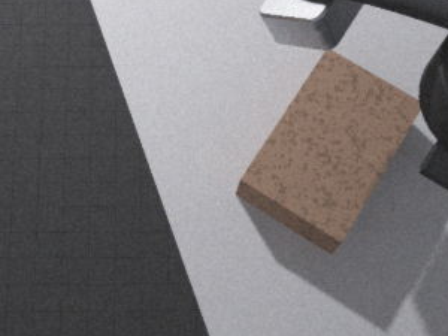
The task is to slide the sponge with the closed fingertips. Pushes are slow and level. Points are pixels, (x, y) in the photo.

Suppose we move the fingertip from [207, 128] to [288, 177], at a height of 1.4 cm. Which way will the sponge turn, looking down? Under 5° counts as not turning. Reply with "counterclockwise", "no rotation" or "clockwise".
counterclockwise
